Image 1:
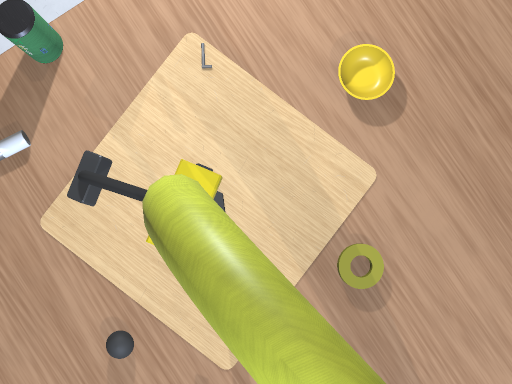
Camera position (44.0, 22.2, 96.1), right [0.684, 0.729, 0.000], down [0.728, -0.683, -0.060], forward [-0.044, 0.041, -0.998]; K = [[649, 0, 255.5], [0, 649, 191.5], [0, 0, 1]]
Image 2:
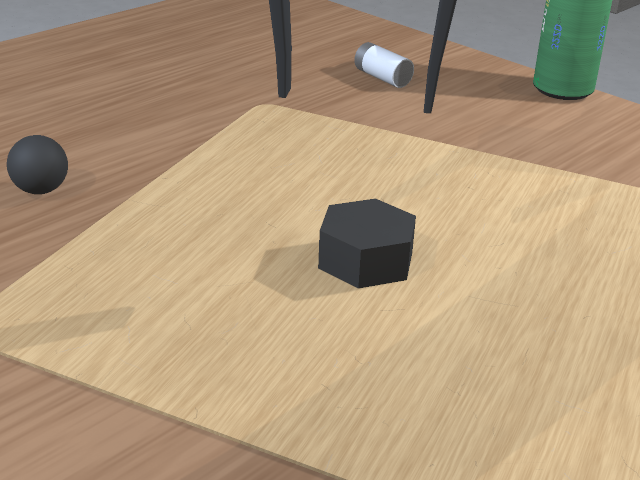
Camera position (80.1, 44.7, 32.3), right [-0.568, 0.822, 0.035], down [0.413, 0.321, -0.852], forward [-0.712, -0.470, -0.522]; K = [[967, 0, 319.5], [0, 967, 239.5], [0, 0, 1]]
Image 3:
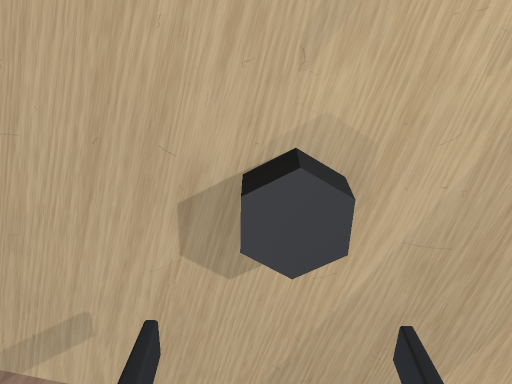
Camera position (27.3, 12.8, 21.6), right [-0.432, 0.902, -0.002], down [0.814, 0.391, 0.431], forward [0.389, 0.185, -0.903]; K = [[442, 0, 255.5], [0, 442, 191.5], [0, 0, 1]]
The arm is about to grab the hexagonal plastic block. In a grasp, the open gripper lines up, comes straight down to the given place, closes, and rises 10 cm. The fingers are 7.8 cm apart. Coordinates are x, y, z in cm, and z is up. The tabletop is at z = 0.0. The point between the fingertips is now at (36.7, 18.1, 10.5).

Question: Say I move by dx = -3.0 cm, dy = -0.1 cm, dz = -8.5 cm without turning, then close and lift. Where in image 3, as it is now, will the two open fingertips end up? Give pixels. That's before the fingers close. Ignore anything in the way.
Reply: (215, 164) and (378, 168)

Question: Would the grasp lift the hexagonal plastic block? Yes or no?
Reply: No

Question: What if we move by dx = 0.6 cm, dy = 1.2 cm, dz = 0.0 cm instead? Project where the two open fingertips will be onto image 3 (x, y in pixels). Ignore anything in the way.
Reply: (186, 363) and (415, 368)
